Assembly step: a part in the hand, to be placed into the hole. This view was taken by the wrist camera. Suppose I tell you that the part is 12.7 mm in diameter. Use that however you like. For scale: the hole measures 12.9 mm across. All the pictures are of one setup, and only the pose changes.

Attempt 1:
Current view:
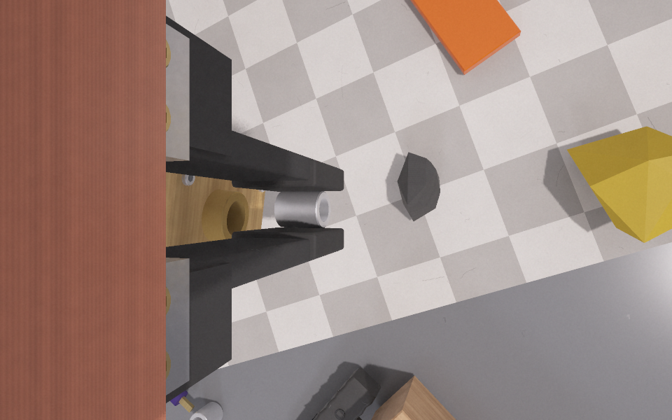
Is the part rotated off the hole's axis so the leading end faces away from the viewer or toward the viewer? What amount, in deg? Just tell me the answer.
Away, 5°
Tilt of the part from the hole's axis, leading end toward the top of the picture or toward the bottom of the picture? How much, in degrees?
Down, 6°
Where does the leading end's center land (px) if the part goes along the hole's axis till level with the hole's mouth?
[238, 203]

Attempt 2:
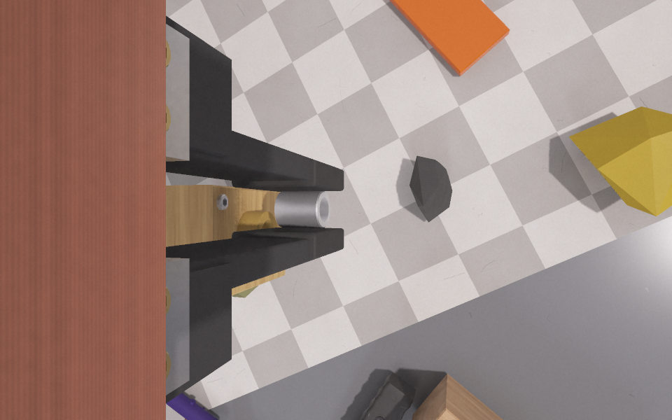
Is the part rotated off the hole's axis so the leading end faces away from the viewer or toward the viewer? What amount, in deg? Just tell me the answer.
Away, 6°
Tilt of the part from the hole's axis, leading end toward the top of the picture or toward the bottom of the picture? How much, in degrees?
0°
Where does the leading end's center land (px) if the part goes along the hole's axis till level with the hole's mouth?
[261, 209]

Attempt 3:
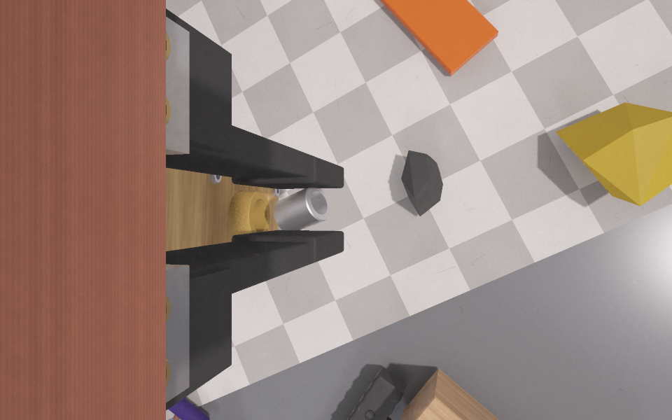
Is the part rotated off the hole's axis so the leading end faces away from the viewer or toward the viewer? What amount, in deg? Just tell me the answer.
Away, 23°
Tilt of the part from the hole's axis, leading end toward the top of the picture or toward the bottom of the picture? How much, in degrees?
Down, 17°
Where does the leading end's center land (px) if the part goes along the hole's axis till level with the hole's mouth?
[252, 216]

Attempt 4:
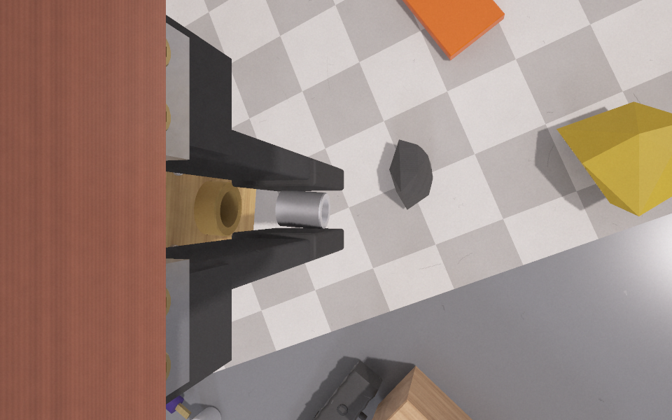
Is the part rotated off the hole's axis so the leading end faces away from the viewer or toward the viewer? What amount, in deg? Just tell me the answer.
0°
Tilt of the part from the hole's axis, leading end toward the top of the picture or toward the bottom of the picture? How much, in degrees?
0°
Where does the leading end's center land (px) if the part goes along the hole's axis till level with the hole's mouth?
[234, 204]

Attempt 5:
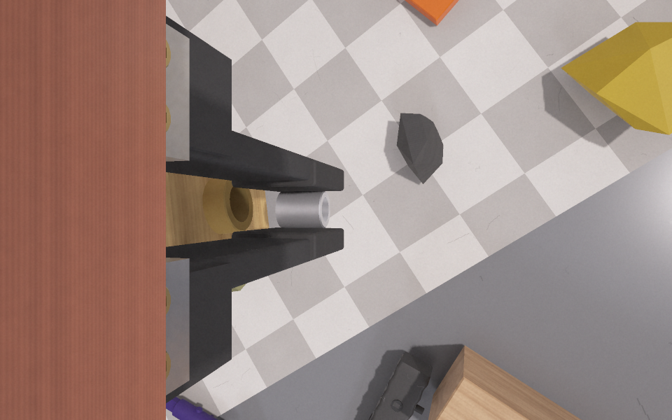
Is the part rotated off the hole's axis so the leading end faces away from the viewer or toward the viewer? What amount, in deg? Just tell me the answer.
Toward, 1°
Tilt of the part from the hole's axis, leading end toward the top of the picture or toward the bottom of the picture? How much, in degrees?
Up, 7°
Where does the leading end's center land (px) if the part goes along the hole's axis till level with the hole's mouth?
[254, 213]
